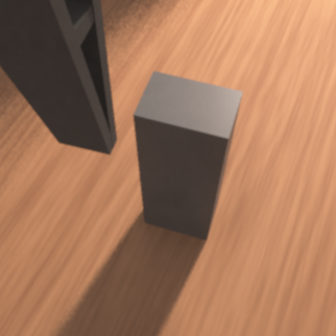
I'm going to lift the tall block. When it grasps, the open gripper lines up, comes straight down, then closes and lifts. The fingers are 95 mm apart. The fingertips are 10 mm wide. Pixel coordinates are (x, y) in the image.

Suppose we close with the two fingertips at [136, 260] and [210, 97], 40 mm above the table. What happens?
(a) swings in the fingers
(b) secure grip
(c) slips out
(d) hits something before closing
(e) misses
b
